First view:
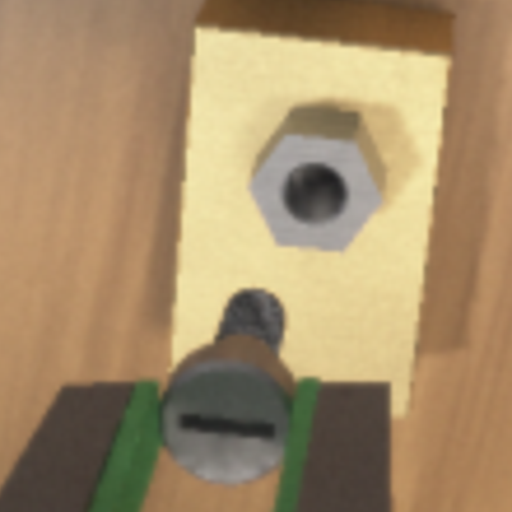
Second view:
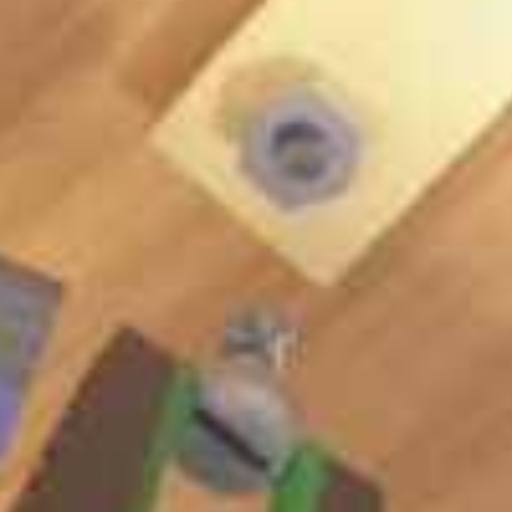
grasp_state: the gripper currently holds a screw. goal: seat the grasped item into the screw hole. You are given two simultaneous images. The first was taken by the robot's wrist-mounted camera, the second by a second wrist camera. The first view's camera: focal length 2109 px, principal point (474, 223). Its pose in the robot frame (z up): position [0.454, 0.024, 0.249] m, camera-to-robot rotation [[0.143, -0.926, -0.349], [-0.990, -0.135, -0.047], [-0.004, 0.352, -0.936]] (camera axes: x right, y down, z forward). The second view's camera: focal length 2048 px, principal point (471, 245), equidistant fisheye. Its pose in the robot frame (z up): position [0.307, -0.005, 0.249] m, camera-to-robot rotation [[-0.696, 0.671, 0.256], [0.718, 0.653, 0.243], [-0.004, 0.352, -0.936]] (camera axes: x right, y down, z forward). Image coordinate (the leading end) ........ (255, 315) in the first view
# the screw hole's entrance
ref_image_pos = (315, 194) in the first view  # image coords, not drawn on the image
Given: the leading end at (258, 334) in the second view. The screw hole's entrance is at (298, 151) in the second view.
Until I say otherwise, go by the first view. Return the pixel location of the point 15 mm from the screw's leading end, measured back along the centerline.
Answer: (237, 385)

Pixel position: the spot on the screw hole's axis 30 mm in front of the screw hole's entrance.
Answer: (292, 298)

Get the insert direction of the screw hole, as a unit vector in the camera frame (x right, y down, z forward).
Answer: [0.00, -0.35, 0.94]

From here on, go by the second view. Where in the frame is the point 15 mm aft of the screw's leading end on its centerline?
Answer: (241, 401)

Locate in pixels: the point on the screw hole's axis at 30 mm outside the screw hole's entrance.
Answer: (273, 244)

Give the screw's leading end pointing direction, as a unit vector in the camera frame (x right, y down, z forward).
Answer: [0.00, -0.35, 0.94]

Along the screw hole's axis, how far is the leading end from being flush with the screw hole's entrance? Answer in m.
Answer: 0.0429 m

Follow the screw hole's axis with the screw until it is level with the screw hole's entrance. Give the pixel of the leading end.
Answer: (296, 186)

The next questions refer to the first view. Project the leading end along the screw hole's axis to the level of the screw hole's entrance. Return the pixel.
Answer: (294, 163)

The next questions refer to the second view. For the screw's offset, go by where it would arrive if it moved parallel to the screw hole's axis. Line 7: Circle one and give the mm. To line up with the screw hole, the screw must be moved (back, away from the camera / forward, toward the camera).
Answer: Forward, toward the camera, 4.2 mm

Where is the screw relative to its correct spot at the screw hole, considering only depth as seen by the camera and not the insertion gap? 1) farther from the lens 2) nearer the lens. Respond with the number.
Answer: 1
